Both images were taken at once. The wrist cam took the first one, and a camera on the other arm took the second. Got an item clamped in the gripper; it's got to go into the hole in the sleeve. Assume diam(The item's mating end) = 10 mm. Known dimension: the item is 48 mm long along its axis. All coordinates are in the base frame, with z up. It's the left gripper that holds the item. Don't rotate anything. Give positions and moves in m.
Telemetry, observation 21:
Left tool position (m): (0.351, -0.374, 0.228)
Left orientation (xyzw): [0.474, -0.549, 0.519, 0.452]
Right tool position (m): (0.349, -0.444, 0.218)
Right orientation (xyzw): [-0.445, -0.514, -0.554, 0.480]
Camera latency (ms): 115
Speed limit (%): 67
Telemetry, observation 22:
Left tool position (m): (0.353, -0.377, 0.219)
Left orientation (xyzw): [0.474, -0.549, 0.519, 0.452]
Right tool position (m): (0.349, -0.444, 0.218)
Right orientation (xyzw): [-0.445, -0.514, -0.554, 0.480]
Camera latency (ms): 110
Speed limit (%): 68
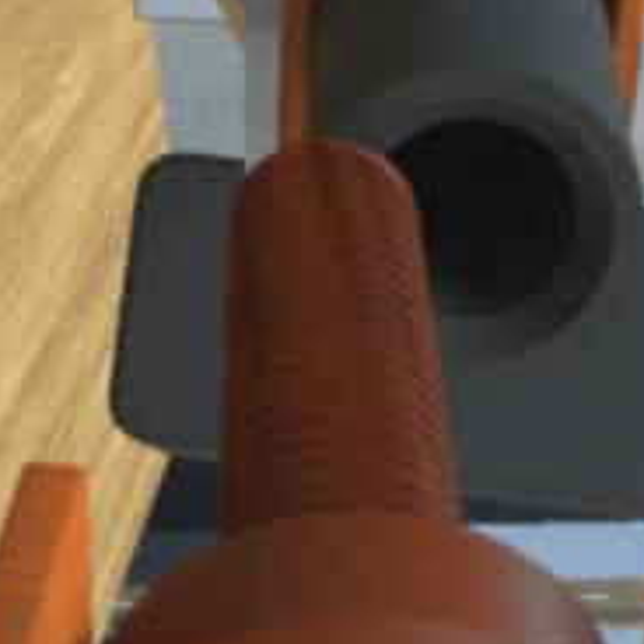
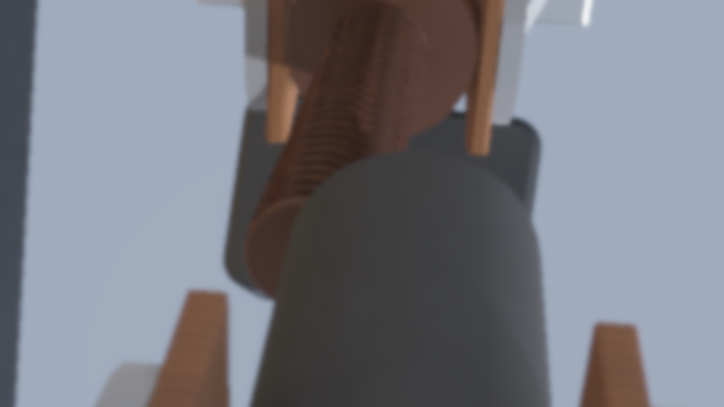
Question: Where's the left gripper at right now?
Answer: (0.353, -0.377, 0.219)
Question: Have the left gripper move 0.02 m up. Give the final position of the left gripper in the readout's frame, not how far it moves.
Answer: (0.353, -0.377, 0.239)
